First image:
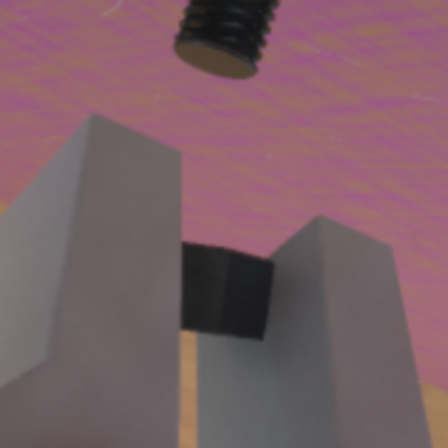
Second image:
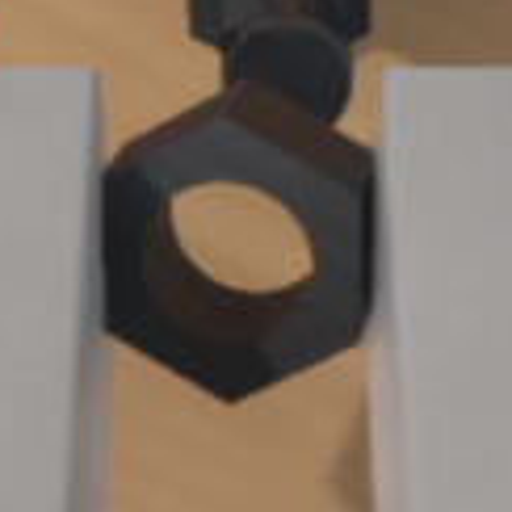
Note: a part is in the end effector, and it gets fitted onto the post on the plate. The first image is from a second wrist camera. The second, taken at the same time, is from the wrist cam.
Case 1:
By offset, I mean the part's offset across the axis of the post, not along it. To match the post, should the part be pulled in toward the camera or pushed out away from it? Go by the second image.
Pulled in
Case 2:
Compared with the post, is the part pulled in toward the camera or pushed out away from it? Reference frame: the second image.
Pushed out
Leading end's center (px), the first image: (188, 248)
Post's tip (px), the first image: (213, 62)
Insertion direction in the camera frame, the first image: [0.30, -0.94, 0.17]
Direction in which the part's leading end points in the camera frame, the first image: [0.14, -0.99, 0.09]
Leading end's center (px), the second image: (252, 215)
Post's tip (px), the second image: (287, 83)
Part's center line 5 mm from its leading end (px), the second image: (233, 251)
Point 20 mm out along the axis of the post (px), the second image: (296, 198)
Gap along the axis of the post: 16.5 mm
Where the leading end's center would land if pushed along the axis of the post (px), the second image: (250, 118)
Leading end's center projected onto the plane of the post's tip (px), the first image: (245, 69)
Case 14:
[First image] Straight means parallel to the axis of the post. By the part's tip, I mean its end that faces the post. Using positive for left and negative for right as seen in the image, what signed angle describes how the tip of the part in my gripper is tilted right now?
10°
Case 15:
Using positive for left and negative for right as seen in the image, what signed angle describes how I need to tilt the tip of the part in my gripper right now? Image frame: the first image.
-10°
